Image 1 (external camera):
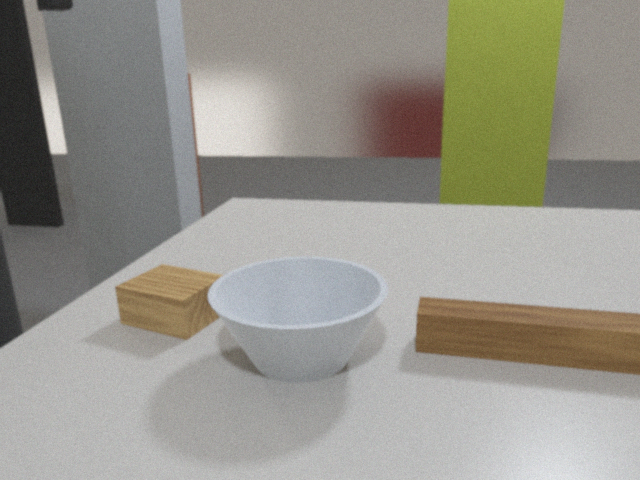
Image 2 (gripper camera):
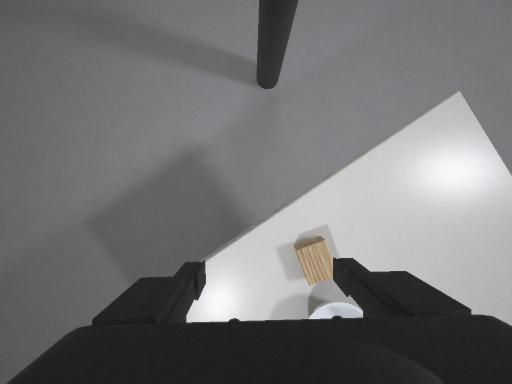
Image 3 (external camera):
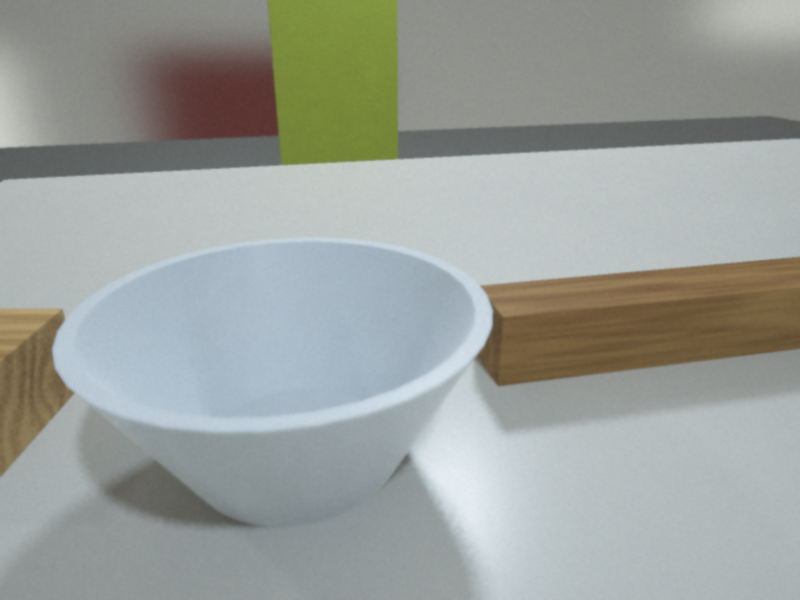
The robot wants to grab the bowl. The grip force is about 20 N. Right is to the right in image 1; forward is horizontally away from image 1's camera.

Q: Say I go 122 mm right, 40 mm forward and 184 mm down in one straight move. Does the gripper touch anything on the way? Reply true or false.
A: true
